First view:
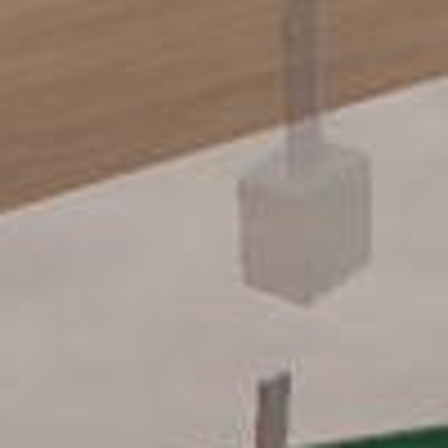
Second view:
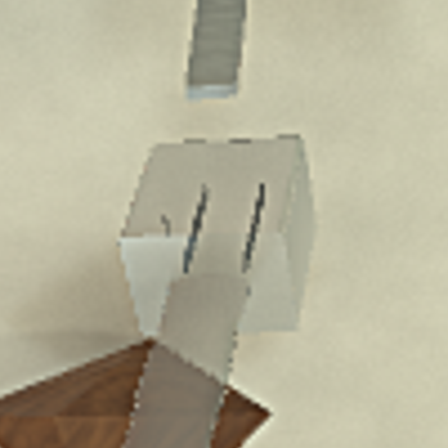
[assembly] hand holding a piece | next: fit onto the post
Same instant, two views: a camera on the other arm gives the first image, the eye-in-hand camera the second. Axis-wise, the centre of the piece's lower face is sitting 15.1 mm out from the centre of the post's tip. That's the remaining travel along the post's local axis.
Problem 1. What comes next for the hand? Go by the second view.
Swing the piece's tail end 6° to the right, pivoting on its leading end. Shift the piece 3 mm to the left and 2 mm nearer to the camera. Then push it straight on.

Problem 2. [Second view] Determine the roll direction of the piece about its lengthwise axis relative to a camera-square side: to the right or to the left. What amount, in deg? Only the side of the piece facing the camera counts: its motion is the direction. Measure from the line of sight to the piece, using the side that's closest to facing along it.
left, 21°

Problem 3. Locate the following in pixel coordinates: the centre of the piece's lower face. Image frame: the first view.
[306, 273]

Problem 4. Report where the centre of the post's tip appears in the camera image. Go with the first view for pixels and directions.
[274, 375]

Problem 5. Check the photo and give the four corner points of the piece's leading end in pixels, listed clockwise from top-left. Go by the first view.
[238, 284], [305, 238], [373, 262], [308, 309]

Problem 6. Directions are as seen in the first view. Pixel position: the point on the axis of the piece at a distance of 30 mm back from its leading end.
[302, 65]

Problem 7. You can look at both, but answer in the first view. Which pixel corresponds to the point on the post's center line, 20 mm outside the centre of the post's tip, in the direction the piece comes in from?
[280, 240]

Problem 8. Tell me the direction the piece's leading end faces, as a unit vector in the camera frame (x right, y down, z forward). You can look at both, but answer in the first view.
[0.12, 0.82, 0.56]

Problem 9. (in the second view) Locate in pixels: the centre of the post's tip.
[211, 92]

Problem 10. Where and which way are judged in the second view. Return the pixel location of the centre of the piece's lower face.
[235, 187]

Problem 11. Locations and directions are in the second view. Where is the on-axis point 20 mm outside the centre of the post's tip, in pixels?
[199, 198]

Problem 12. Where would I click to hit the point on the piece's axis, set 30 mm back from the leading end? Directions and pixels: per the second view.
[183, 385]

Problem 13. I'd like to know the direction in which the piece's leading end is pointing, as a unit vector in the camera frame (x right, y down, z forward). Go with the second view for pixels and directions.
[0.12, -0.68, 0.73]

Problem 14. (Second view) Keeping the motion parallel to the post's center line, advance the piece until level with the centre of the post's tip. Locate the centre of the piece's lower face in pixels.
[242, 109]

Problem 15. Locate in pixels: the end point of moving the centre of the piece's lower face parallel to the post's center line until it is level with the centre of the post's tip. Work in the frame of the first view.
[301, 373]
